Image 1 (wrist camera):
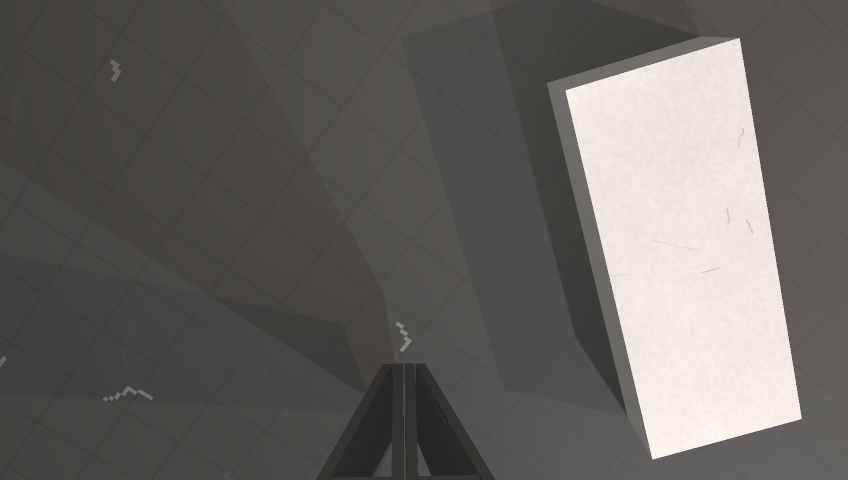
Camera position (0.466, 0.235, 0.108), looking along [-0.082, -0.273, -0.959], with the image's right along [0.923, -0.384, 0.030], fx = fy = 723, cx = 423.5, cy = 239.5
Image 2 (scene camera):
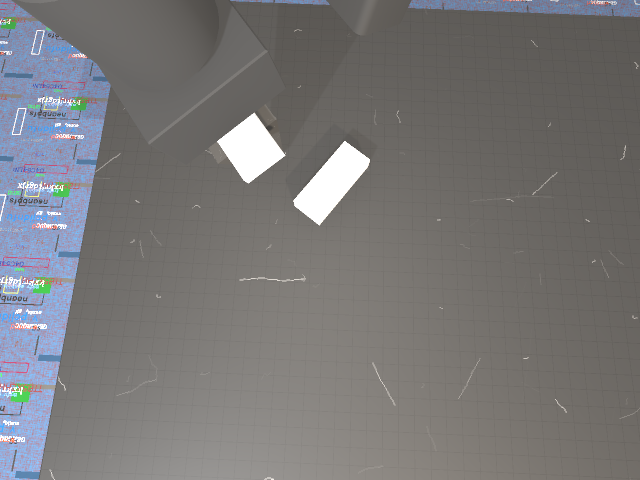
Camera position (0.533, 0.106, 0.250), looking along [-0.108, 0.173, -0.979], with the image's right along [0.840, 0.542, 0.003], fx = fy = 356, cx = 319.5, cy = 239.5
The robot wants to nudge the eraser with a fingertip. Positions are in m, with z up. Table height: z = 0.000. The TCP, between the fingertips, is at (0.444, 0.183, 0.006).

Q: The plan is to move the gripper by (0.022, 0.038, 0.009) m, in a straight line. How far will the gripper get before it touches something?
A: All the way
